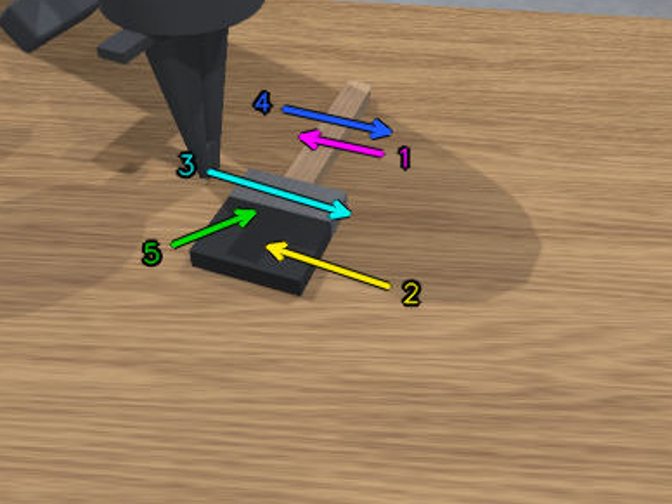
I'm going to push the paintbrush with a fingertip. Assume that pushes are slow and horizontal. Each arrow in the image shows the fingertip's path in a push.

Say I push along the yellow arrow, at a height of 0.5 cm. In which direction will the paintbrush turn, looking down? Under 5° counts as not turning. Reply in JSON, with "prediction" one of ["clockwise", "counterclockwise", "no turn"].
{"prediction": "clockwise"}
